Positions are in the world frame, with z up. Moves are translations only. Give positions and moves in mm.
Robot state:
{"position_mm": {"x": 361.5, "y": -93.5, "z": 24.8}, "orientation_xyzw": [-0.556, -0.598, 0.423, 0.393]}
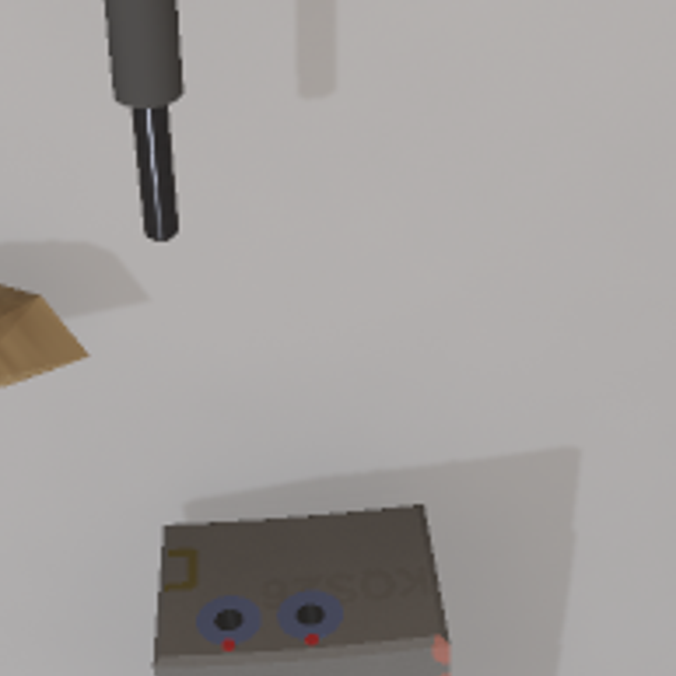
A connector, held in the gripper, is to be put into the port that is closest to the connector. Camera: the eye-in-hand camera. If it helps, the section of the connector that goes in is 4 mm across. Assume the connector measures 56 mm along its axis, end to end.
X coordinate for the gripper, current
361.5 mm
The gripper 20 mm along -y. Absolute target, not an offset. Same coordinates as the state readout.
{"x": 361.5, "y": -113.5, "z": 24.8}
